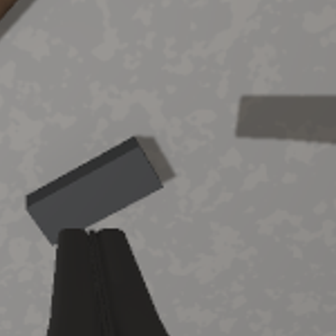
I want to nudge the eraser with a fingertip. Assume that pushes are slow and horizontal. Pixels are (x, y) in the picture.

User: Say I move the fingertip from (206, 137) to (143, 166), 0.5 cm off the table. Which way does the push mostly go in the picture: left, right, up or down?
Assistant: left

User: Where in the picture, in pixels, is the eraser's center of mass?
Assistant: (92, 191)

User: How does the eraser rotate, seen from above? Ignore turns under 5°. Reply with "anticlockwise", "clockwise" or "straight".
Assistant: straight
